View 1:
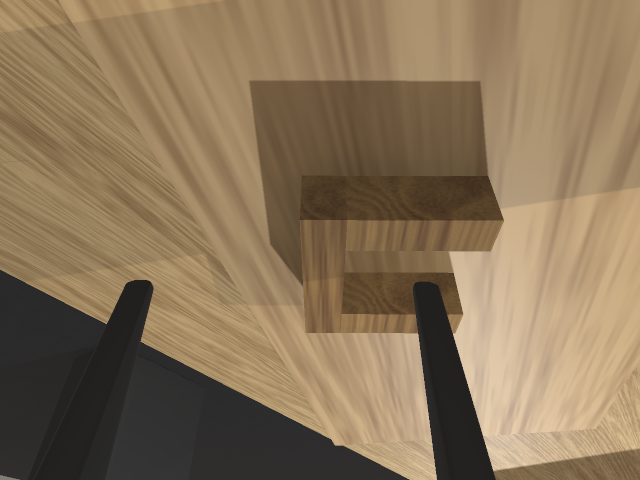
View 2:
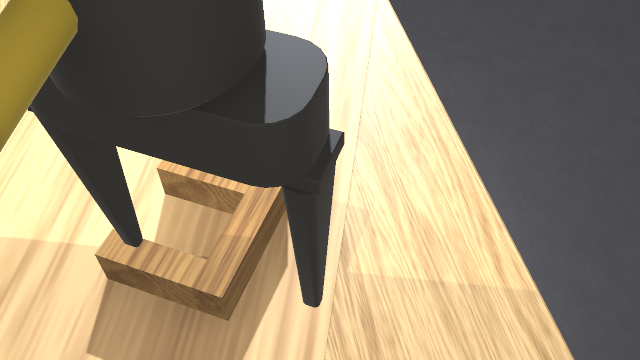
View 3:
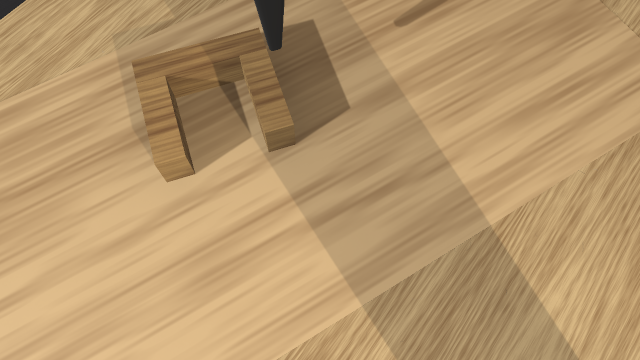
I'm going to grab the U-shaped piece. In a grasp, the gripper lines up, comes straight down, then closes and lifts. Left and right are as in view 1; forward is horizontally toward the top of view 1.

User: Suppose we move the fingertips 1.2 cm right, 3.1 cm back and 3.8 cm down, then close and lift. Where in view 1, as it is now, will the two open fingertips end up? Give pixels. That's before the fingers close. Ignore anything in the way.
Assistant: (228, 253) and (419, 254)

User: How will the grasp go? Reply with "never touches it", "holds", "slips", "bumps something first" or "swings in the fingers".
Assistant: holds
